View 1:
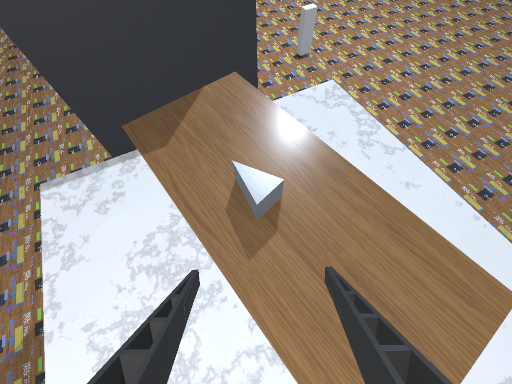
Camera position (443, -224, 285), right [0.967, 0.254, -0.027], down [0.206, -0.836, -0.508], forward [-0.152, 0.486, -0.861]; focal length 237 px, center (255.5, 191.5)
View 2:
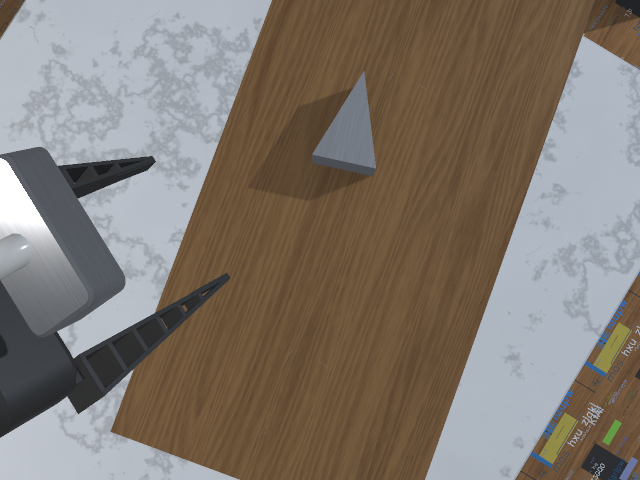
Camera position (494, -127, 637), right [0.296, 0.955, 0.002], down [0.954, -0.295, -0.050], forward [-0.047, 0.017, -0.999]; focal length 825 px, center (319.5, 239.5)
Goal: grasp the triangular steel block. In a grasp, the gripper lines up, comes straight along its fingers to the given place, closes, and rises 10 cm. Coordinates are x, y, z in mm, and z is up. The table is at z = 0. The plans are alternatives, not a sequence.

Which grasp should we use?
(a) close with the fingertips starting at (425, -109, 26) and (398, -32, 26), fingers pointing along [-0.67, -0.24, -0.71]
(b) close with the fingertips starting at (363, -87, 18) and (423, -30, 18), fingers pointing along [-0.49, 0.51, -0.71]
(b)

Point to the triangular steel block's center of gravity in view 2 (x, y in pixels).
(349, 136)
